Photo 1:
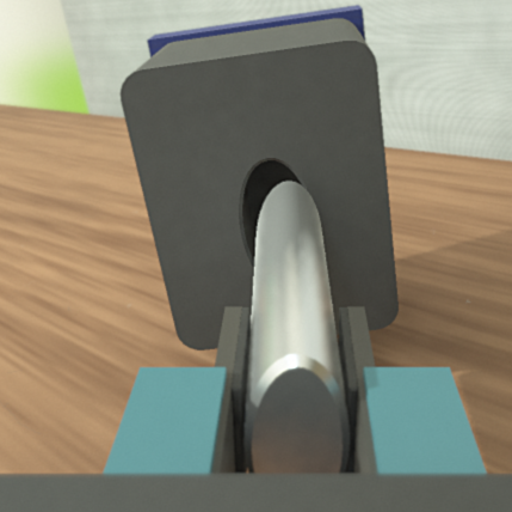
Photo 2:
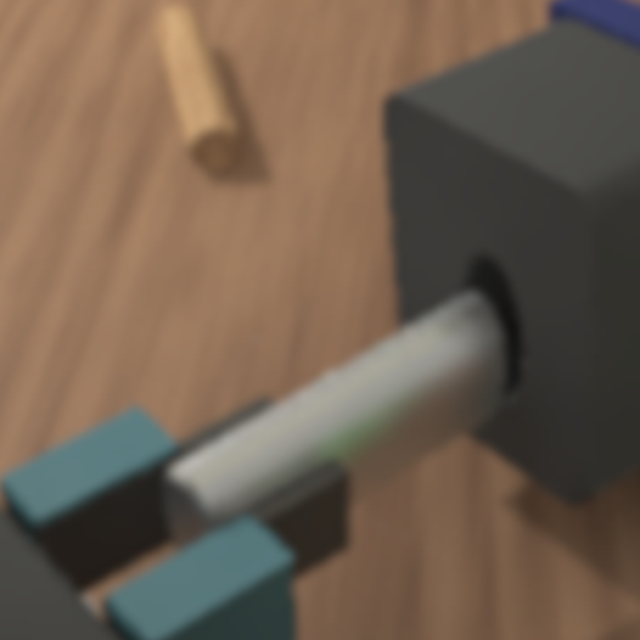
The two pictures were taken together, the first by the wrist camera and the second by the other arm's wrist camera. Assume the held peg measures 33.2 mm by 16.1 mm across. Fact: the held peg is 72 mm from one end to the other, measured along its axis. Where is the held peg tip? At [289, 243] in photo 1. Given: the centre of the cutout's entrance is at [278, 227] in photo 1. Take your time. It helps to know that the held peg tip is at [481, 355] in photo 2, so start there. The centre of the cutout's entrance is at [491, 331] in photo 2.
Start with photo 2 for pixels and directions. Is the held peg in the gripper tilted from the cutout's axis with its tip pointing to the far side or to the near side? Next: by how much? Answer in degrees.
Near side, 0.8°

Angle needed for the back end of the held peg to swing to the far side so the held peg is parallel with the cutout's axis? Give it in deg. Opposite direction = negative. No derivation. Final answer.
-0.8

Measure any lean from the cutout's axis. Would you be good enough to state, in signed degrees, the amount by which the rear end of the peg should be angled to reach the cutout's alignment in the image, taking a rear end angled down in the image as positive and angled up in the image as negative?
-2.5°

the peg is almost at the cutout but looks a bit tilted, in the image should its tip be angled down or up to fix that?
its tip should be angled down.

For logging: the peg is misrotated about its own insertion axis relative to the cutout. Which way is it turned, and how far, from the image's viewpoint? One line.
clockwise 7.9 degrees

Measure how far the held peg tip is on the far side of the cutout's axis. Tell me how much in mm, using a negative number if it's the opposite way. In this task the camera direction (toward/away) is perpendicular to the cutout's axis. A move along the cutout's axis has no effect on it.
-0.1
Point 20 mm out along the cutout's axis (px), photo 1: [276, 262]
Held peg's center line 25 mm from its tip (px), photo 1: [291, 294]
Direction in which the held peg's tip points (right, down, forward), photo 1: [-0.02, -0.44, 0.90]
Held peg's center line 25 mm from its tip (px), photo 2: [387, 414]
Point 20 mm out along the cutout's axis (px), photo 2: [415, 372]
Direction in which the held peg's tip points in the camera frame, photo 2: [0.73, -0.51, 0.46]
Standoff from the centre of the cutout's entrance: 4.9 mm
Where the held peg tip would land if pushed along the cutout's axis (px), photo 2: [499, 345]
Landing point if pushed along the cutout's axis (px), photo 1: [289, 235]
